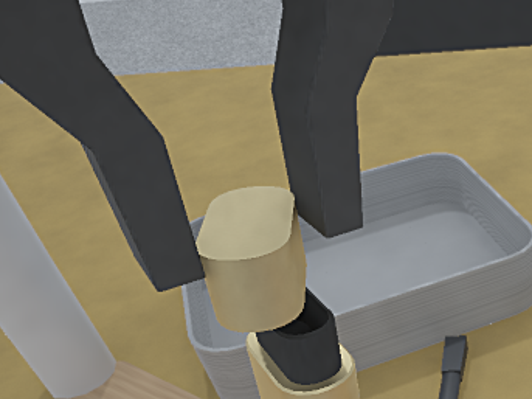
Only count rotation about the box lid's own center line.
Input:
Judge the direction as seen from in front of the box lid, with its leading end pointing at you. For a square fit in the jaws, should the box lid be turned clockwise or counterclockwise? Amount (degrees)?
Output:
clockwise, 27°

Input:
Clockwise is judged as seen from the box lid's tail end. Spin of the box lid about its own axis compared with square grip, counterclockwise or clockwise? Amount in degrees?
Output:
clockwise, 27°
